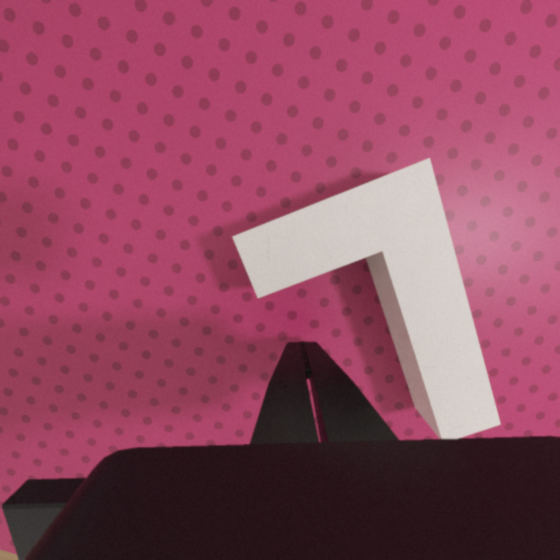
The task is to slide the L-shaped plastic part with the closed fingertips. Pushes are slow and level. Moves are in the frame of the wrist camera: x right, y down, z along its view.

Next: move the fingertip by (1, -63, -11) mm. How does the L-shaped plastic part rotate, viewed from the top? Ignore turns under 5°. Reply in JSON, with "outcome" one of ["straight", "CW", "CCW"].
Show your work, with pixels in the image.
The push goes from (301, 345) to (305, 224).
In the image, it goes mostly up.
The center of mass is at (386, 287). Projected to the push's height, it's at (381, 285).
The push's line passes left of the center of mass.
Pushing up, left of the center of mass, turns it clockwise.
Answer: {"outcome": "CW"}

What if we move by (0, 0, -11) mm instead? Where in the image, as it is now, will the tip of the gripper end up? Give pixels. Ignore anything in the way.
(303, 351)

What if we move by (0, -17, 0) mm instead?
(301, 314)
